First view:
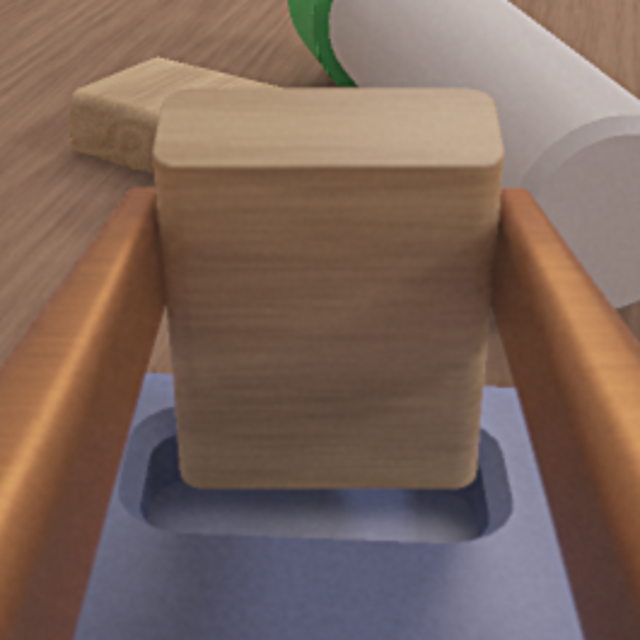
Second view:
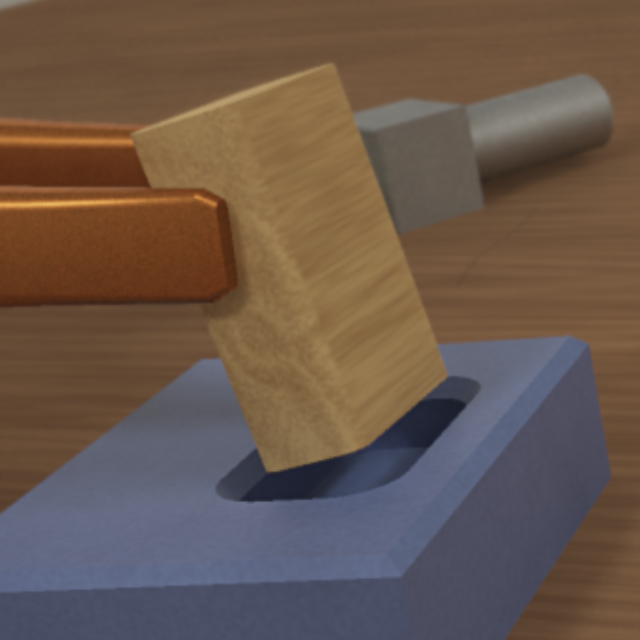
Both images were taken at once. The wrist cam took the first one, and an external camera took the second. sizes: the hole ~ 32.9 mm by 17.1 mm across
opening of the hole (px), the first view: (316, 468)
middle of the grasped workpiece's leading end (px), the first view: (328, 442)
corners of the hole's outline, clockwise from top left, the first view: (154, 412), (477, 425), (497, 530), (133, 517)
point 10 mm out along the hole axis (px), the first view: (321, 378)
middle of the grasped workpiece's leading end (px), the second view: (361, 421)
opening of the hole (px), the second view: (354, 434)
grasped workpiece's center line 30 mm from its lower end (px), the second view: (257, 151)
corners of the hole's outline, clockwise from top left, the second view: (219, 496), (336, 388), (474, 379), (374, 488)
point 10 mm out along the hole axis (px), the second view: (334, 347)
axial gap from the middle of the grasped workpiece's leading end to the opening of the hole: 2 mm
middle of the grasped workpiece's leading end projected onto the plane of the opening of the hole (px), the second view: (365, 437)
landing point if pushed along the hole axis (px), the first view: (327, 458)
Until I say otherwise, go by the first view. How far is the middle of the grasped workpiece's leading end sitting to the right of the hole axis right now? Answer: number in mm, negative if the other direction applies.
+1
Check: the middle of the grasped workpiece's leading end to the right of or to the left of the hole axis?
right
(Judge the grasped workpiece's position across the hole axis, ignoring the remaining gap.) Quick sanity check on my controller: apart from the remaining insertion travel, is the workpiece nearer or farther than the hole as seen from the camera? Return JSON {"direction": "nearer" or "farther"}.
{"direction": "farther"}
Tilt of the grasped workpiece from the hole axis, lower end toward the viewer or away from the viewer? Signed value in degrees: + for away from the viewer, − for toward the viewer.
+11
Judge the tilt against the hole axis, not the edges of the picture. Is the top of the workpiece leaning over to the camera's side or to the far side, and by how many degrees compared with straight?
To the camera's side, 11 degrees.
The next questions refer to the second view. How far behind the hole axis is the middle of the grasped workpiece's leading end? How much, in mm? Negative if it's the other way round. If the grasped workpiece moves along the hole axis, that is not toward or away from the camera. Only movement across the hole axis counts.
-2
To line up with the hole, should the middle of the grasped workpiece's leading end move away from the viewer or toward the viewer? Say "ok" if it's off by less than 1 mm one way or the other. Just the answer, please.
away
